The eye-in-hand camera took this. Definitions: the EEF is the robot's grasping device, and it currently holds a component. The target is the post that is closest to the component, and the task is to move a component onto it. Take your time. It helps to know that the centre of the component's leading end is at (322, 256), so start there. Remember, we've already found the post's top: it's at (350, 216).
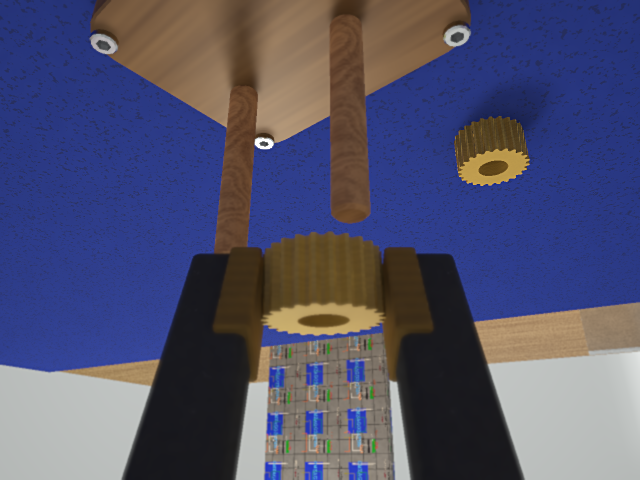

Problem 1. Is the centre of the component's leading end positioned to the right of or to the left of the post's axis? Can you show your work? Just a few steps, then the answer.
Leading end at (322, 256), post at (350, 216)
Gap along the axis ≈ 7.2 mm
Pushed straight on, it lands at (322, 225)
Its miss has a component of 28.6 px left
Scale that way ≈ 4.79 px/mm
Offset = 28.6 / 4.79 = 6.0 mm
Answer: Left
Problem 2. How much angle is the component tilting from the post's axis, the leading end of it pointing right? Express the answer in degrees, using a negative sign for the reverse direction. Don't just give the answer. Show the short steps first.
Leading end at (322, 256)
10 mm back along its center line: (323, 303)
If it were straight, that would be at (322, 303)
The difference has a component of 1.1 px right
At about 5.06 px/mm, that's 1.1 / 5.06 = 0.2 mm
Its tail end leans asin(0.2 / 10) = 1° that way, so its leading end points left
Answer: -1
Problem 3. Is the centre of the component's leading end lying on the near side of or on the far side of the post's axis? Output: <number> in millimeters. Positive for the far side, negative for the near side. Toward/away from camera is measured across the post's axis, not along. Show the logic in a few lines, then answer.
Leading end at (322, 256), post at (350, 216)
Gap along the axis ≈ 7.2 mm
Pushed straight on, it lands at (322, 225)
Its miss has a component of 8.4 px to the far side
Scale that way ≈ 2.13 px/mm
Offset = 8.4 / 2.13 = 3.9 mm
Answer: 3.9
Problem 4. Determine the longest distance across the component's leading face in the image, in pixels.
105 px
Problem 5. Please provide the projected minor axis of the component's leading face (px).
40 px
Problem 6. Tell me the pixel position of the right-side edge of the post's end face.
(366, 216)
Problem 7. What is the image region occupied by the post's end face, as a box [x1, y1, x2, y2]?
[335, 209, 366, 223]
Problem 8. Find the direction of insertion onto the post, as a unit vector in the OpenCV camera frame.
[0.00, -0.91, 0.42]
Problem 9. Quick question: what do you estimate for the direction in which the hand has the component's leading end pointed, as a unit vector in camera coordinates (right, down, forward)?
[-0.02, -0.91, 0.42]
